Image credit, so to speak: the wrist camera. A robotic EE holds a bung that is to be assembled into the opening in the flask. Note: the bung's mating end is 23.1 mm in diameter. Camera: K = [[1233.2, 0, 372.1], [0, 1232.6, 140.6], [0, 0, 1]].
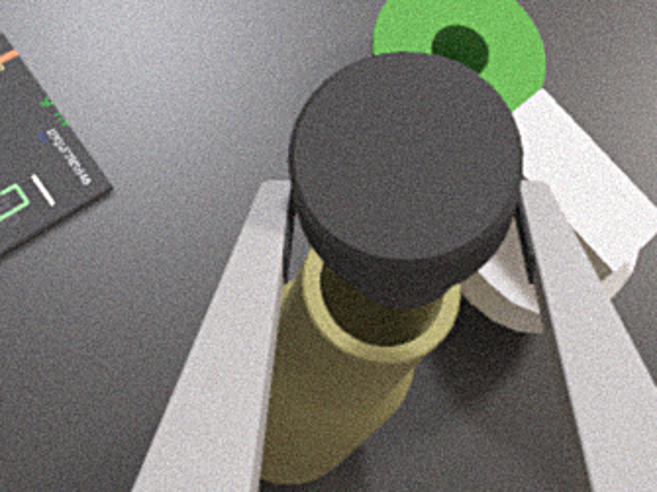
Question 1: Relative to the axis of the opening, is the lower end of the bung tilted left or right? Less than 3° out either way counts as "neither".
Right

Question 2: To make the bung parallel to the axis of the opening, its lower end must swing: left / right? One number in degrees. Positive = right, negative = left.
-13

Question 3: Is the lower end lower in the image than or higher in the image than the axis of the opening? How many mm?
Lower, 1 mm

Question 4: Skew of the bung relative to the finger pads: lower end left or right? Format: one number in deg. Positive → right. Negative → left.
1

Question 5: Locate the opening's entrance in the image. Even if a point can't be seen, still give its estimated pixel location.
(382, 284)

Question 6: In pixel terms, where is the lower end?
(404, 248)

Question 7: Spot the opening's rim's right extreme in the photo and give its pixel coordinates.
(444, 288)

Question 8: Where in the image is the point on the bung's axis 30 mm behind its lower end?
(405, 180)

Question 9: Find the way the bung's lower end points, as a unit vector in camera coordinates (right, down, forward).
[0.02, 0.40, 0.92]

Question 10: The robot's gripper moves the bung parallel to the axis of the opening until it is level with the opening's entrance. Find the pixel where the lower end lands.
(373, 290)

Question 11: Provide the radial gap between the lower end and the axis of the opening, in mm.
2 mm
